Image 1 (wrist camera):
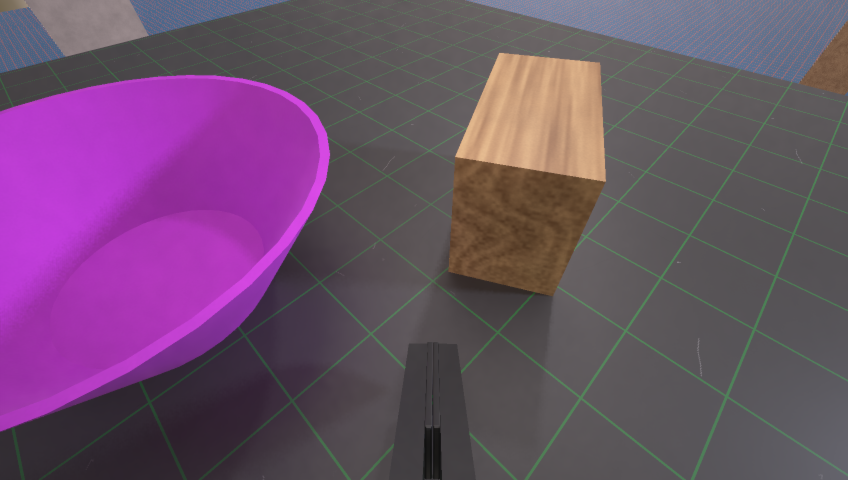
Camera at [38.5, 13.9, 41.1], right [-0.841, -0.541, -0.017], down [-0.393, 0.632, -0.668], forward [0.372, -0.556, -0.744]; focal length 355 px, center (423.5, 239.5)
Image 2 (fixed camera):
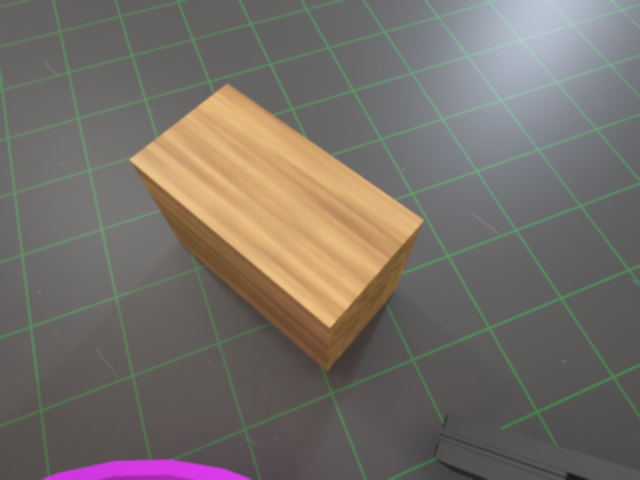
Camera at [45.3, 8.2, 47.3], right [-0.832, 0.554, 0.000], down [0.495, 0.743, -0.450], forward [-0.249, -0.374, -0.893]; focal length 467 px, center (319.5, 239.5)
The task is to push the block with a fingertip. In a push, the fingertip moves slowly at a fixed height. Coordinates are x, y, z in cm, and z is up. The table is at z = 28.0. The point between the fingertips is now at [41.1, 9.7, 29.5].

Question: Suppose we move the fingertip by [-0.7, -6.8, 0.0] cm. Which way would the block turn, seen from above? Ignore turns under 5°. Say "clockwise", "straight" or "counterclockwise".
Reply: counterclockwise

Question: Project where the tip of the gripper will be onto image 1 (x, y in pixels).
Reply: [528, 241]

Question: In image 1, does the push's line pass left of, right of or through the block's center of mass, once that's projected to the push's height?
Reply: Right of it

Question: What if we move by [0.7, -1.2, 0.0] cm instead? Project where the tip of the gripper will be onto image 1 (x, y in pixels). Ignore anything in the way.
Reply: [434, 324]
